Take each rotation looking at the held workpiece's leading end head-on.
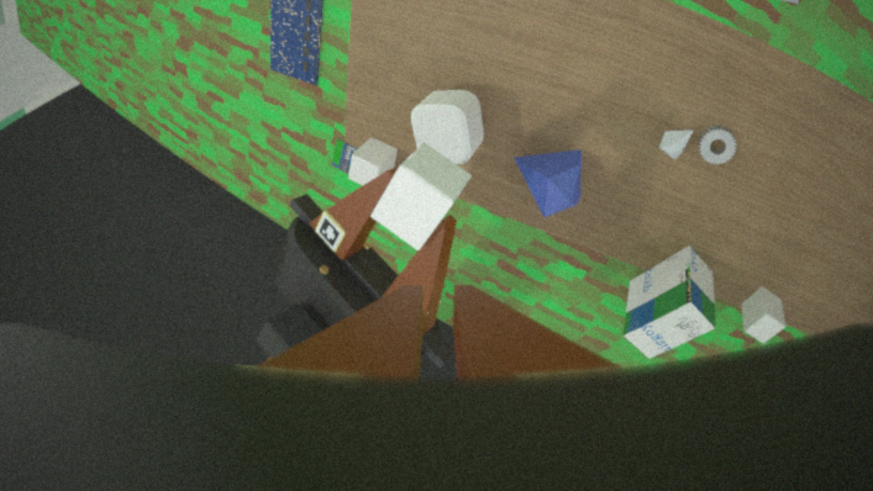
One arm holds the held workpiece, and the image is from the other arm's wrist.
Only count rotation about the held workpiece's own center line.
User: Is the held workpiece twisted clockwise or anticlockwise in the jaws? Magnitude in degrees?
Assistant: 15° anticlockwise
